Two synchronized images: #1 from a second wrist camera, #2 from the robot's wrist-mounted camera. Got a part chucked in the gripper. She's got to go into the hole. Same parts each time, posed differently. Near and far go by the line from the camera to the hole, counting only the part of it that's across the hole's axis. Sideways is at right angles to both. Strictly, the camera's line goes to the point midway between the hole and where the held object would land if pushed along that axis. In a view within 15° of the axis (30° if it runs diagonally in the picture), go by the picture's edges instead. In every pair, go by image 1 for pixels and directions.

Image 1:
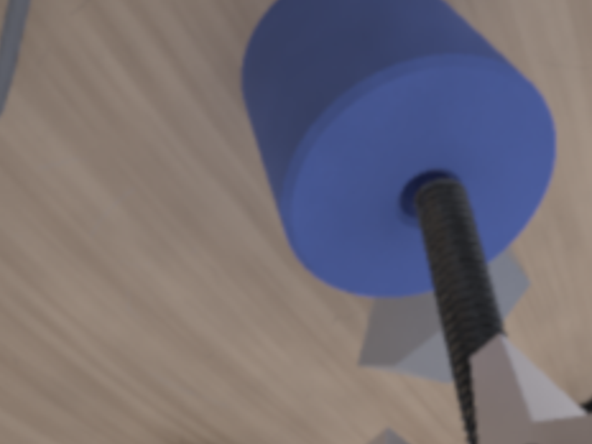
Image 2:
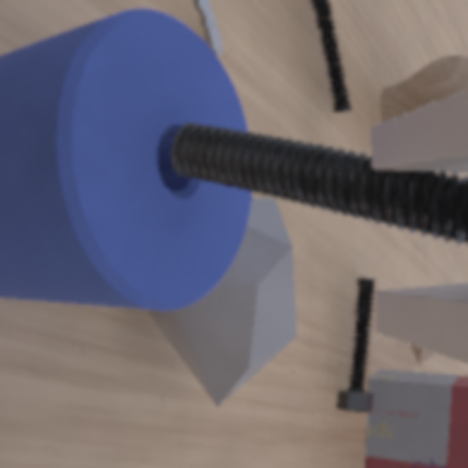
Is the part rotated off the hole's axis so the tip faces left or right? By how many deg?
right, 14 degrees
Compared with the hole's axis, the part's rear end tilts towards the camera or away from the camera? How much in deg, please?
away, 4 degrees
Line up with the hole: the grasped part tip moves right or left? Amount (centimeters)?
left, 0.21 cm
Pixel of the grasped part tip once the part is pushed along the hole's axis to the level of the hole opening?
(437, 191)
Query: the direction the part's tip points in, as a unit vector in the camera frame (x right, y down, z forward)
[-0.19, -0.75, 0.63]

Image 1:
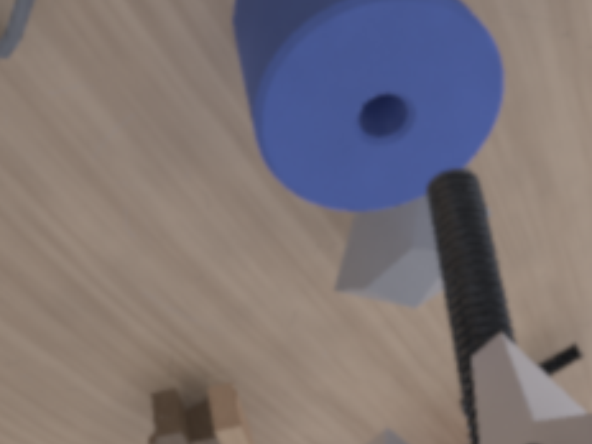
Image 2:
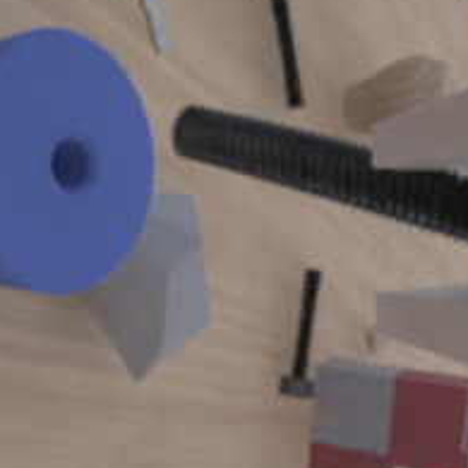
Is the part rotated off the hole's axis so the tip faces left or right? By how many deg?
right, 14 degrees
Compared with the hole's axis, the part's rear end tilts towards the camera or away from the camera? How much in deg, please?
away, 5 degrees
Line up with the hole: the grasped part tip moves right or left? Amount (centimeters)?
left, 0.55 cm
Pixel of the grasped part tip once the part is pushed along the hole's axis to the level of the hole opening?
(409, 108)
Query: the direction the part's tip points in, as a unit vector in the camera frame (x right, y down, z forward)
[-0.15, -0.79, 0.60]
